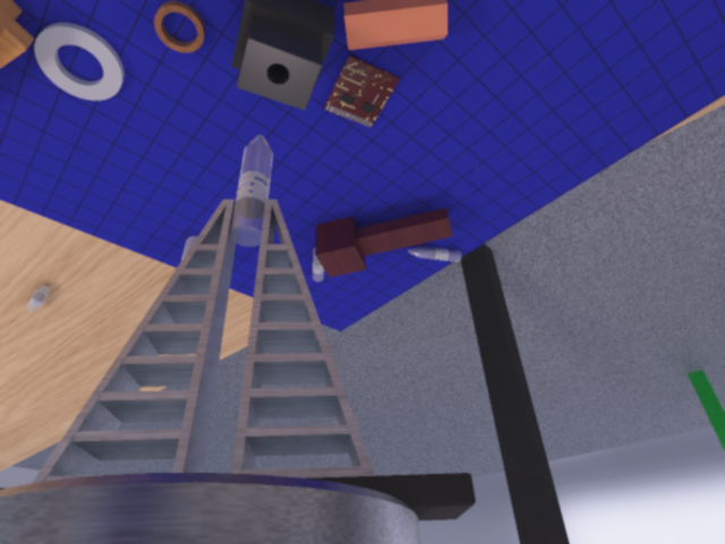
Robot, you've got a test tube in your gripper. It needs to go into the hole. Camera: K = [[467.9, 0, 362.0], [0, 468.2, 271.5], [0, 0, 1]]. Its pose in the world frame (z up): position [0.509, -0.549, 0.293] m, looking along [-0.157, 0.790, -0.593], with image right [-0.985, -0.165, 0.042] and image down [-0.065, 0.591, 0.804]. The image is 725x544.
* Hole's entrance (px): x=278, y=74
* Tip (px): x=260, y=137
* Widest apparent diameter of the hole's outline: 24 px
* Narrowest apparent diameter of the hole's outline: 20 px
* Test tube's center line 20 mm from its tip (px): x=255, y=176
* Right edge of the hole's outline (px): x=289, y=76
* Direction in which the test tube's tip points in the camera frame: [-0.04, -0.80, 0.59]
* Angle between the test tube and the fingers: 0°
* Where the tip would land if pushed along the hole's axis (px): x=273, y=45

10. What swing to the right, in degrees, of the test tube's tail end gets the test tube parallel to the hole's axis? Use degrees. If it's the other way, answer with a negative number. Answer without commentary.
0

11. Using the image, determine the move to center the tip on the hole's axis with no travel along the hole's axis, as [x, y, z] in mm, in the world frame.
[-2.2, 13.1, 0.0]

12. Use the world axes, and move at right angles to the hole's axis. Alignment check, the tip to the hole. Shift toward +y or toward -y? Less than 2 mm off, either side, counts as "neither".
+y

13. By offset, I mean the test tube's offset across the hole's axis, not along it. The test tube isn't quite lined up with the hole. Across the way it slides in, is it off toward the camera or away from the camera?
toward

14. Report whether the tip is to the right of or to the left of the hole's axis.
Left

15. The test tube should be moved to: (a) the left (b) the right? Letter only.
b
